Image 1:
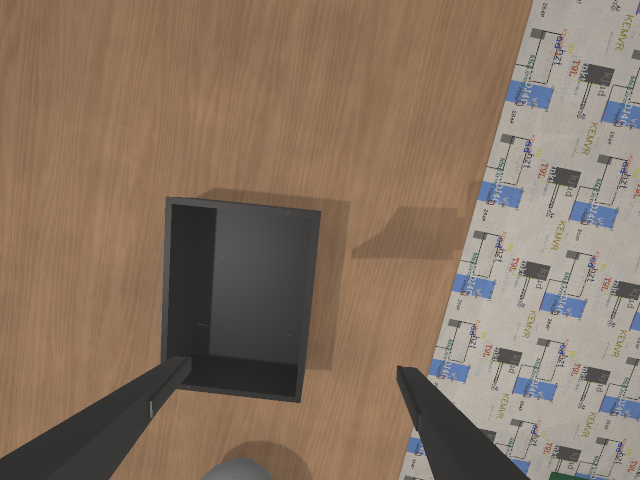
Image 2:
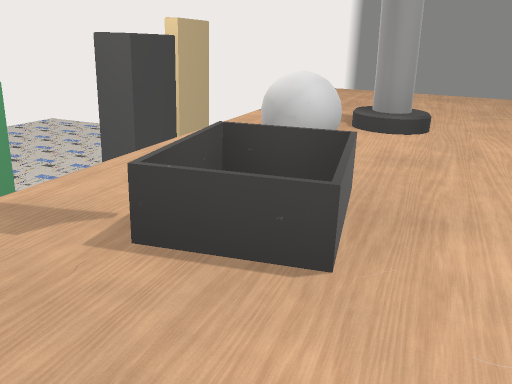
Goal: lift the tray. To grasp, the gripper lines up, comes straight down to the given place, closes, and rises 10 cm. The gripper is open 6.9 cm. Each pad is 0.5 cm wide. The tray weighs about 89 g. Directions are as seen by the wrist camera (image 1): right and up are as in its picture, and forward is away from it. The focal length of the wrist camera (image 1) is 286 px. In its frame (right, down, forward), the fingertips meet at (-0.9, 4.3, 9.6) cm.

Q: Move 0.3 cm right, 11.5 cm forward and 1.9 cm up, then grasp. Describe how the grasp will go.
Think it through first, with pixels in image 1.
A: Open fingertips: (265, 270) and (358, 273)
Their height above the table: 0.7 cm
Way in: clear.
The fingers overlap it by 3.2 cm from their tips.
Width at the pads: 0.3 cm
Once gripped, the pads press on it head-on.
Weight: about 89 g
Center of mass: (247, 291), 4.9 cm horizontally from the middle of where it's gripped
The pads can hold that.
Answer: It's held firmly, and lifts cleanly.
